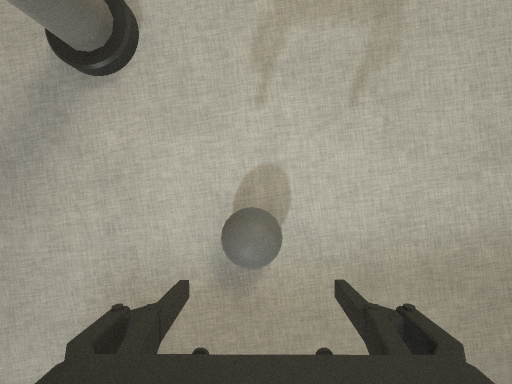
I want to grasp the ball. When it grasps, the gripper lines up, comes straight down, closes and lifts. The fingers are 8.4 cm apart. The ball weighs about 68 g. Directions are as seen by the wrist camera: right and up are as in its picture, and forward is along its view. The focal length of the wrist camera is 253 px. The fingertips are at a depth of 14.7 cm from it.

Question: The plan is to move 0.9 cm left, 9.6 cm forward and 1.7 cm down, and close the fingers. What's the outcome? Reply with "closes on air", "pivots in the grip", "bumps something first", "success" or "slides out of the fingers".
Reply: slides out of the fingers

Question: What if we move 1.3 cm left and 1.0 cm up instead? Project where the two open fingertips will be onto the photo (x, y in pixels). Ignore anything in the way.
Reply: (166, 271) and (312, 270)

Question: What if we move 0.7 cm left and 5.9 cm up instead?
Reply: (176, 186) and (321, 185)
